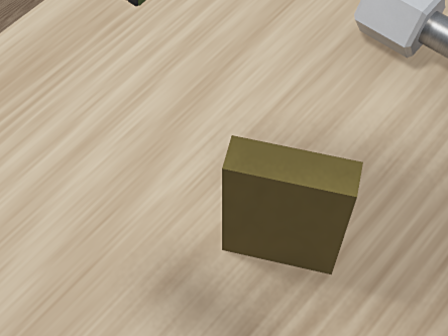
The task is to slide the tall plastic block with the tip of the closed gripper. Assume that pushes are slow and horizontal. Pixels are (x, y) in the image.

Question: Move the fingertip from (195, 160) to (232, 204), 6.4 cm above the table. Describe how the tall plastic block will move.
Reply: It slides, and turns counterclockwise by about 20° (seen from above).
